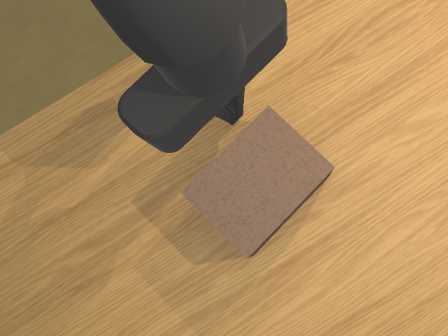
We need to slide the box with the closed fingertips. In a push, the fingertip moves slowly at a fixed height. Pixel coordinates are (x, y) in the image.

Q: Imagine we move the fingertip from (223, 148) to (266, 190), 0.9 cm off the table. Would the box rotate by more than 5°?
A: No.
